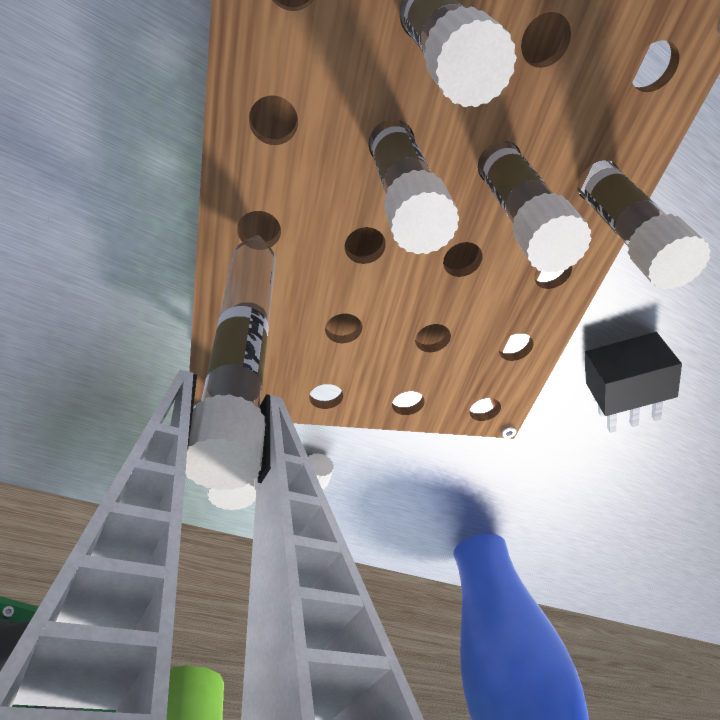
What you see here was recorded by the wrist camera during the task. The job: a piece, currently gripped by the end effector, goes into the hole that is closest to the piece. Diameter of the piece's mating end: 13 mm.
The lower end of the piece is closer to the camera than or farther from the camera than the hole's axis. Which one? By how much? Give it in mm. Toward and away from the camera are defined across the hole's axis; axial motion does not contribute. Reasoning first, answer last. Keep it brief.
Tip at (257, 239), hole at (259, 230)
Gap along the axis ≈ 3.7 mm
Pushed straight in, it lands at (257, 234)
Its miss has a component of 3.7 px farther from the camera
Scale that way ≈ 2.78 px/mm
Offset = 3.7 / 2.78 = 1.3 mm
=> 1.3 mm farther

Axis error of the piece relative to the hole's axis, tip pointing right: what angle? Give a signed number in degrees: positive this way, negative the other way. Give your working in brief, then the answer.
Tip at (257, 239)
50 mm back along its center line: (241, 337)
If it were straight, that would be at (254, 337)
The difference has a component of 13.1 px left
At about 3.98 px/mm, that's 13.1 / 3.98 = 3.3 mm
Its tail end leans asin(3.3 / 50) = 4° that way, so its tip points right
=> 4

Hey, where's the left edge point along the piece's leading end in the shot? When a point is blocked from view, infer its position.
(252, 239)

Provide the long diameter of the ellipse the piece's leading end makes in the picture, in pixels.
10

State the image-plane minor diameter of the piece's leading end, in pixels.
9

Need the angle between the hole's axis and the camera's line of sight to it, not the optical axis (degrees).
28

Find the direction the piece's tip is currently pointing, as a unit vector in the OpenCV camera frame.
[-0.05, -0.65, 0.76]

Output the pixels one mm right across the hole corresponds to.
3.2

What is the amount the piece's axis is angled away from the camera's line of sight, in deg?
30

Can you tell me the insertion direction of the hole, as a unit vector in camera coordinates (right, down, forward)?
[-0.12, -0.65, 0.75]

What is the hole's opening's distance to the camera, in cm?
20.0 cm
